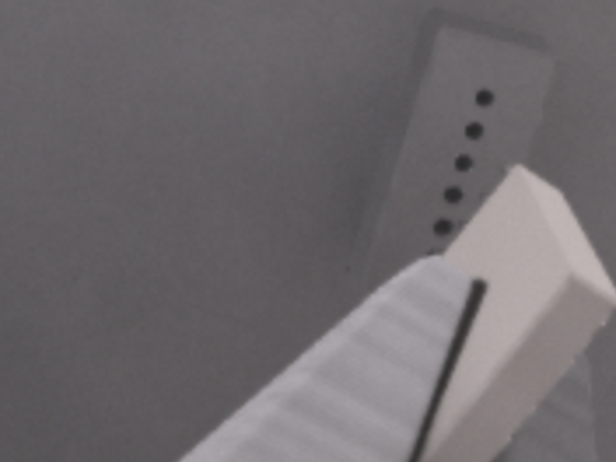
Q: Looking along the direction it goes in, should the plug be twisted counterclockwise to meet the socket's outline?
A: Yes.

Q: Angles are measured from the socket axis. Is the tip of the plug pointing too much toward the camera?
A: No

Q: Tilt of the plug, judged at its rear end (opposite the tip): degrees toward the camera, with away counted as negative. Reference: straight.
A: 2°

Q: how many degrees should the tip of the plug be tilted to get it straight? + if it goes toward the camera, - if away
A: +2°

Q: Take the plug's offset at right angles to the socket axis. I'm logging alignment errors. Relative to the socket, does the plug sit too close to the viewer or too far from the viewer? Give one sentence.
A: It sits too far from the viewer.

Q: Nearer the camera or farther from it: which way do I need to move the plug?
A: Nearer the camera.

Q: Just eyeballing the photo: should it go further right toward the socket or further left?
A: It should go further right.

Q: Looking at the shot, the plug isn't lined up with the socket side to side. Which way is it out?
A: Left

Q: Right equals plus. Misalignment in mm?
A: -2 mm
